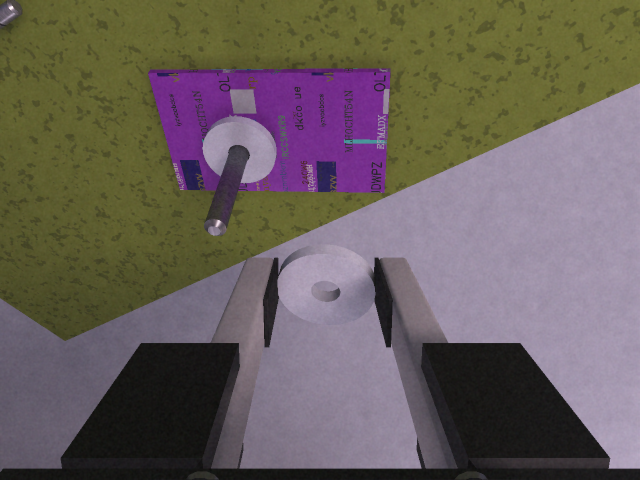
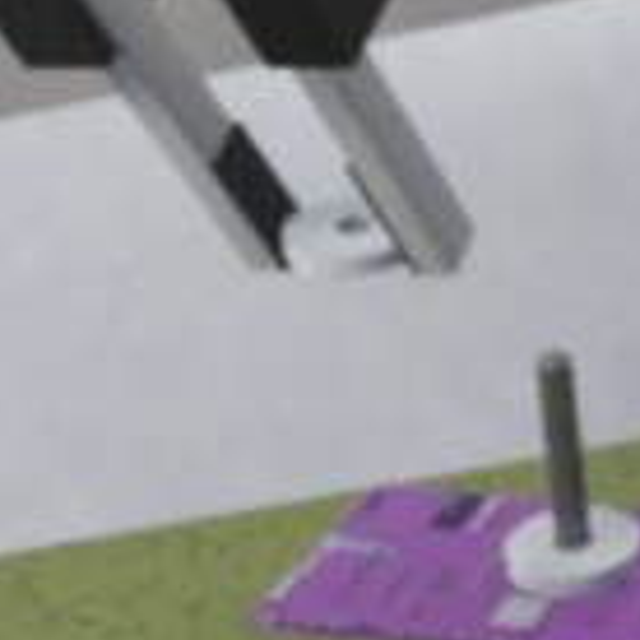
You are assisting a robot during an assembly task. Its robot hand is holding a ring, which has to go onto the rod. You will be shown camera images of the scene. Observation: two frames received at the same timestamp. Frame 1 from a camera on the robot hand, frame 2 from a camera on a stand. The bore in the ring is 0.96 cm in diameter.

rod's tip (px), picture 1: (214, 231)
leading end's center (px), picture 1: (327, 280)
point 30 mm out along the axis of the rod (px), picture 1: (194, 291)
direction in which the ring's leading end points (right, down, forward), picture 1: [0.10, -0.63, 0.77]
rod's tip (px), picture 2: (553, 352)
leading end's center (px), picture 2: (359, 243)
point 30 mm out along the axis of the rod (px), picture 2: (540, 233)
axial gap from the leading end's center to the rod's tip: 25 mm
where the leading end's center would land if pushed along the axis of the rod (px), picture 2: (373, 340)
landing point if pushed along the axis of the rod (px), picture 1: (331, 230)
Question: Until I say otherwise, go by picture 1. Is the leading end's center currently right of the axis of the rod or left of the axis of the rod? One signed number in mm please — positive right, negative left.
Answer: 42
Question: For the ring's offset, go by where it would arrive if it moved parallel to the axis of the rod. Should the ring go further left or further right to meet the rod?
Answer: left
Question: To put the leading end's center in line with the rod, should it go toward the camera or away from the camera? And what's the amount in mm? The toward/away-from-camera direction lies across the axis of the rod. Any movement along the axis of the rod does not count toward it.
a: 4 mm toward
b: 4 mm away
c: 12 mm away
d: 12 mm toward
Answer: c
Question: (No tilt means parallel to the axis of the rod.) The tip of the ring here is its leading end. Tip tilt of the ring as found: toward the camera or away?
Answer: As found, the tip is tilted 3° away from the camera.
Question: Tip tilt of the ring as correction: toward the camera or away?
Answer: As correction, the tip should be tilted 3° toward the camera.
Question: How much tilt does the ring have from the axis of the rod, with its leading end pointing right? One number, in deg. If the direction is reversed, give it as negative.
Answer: 2
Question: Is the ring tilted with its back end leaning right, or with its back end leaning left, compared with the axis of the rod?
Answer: left
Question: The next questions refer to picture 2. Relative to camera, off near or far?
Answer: Far
